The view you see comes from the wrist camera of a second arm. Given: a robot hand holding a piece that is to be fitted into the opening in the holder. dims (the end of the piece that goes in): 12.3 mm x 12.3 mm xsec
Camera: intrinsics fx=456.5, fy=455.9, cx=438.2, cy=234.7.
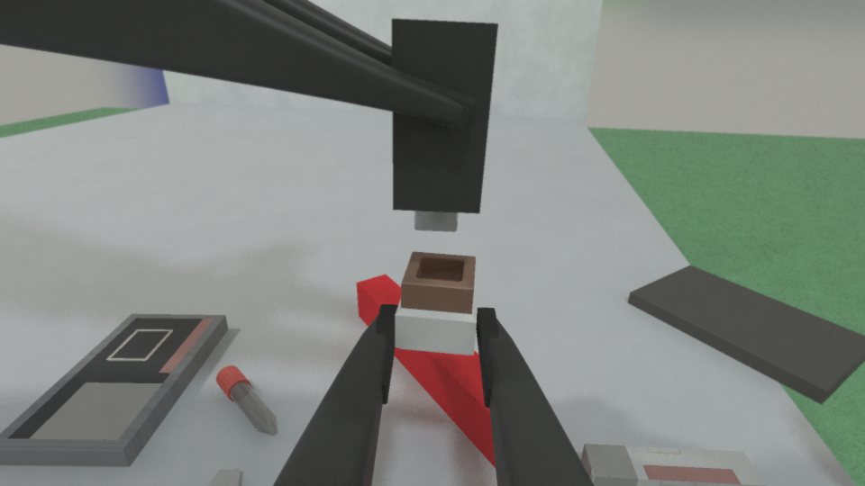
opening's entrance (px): [440, 268]
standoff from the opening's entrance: 15 mm
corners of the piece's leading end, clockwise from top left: [416, 215], [454, 216], [456, 232], [414, 230]

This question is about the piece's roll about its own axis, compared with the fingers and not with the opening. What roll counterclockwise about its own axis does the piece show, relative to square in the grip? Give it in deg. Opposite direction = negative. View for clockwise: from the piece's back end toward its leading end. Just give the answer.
+6
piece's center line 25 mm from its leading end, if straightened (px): [439, 139]
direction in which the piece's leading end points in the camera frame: [-0.04, 0.91, 0.41]

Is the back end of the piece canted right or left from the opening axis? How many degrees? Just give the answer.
0°
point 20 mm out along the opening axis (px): [443, 207]
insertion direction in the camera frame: [-0.04, 0.91, 0.41]
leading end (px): [435, 223]
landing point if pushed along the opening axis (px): [434, 267]
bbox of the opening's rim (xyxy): [415, 256, 464, 281]

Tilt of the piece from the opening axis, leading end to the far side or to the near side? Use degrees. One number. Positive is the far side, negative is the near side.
0
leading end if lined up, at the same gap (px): [442, 223]
